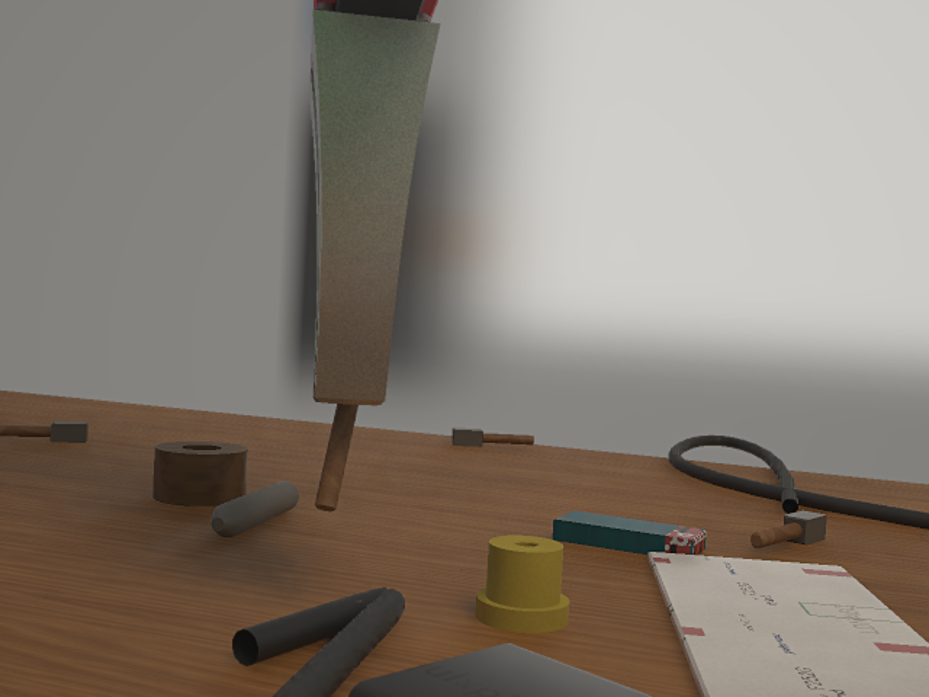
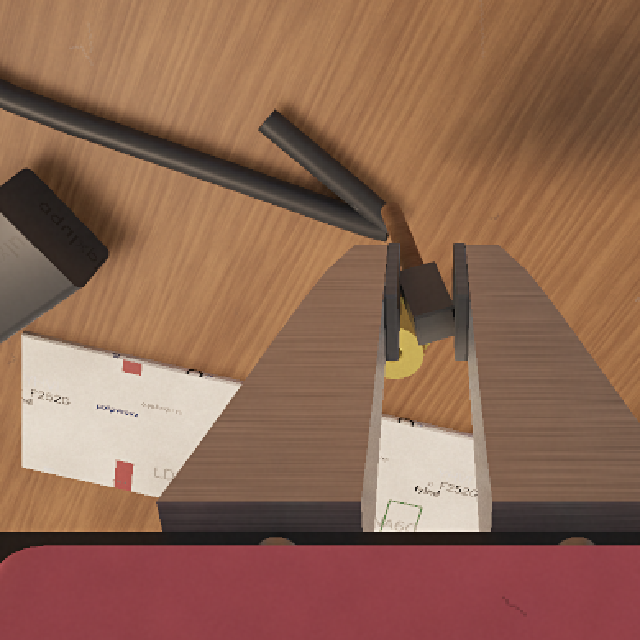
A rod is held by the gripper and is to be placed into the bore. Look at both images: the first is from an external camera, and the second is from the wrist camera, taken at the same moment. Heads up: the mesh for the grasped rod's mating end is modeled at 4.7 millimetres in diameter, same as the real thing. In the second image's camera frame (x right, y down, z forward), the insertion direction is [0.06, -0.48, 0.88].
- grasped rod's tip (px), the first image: (324, 509)
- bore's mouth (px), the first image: (526, 543)
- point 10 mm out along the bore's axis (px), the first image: (529, 497)
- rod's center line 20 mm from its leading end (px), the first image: (344, 419)
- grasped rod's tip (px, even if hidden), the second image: (390, 209)
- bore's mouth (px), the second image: (392, 353)
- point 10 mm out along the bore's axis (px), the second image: (388, 376)
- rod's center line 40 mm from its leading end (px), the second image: (436, 327)
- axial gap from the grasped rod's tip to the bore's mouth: 6.0 mm
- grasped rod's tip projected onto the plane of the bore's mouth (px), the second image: (393, 198)
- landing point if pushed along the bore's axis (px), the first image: (323, 537)
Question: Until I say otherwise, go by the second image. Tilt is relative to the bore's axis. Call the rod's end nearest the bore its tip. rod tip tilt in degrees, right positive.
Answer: -20
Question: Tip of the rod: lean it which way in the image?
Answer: Right
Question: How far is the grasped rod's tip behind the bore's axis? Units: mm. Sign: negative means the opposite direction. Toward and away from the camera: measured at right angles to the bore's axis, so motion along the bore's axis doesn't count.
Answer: -43.1
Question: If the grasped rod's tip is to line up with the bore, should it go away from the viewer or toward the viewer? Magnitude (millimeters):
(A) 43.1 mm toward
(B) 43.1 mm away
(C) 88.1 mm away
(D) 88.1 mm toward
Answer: B
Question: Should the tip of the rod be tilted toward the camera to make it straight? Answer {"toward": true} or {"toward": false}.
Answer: {"toward": false}
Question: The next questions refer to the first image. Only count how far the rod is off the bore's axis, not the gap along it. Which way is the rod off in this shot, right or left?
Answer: It's off to the left.
